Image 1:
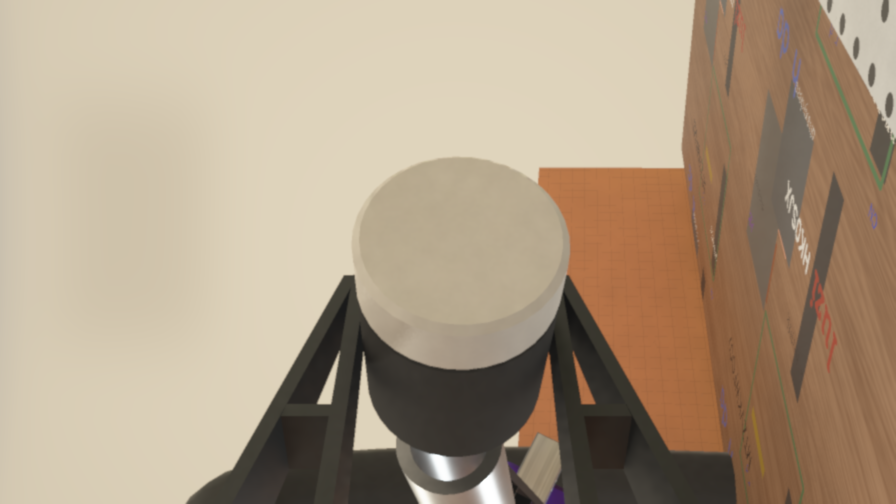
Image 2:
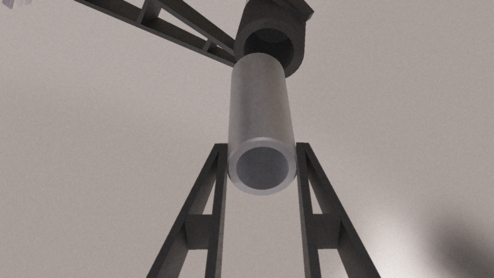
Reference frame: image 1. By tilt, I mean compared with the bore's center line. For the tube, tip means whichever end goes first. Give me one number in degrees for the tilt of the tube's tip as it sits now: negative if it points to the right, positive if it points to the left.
+7.4°
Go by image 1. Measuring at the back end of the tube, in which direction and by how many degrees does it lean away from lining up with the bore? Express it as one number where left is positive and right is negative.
-7.4°
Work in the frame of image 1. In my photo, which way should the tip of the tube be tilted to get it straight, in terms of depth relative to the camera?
Away from the camera
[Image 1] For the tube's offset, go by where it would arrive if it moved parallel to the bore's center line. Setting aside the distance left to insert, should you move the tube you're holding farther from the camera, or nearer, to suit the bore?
Farther
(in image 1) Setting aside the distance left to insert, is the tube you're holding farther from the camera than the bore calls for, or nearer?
Nearer
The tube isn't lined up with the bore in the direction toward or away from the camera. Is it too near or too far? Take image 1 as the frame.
Too near
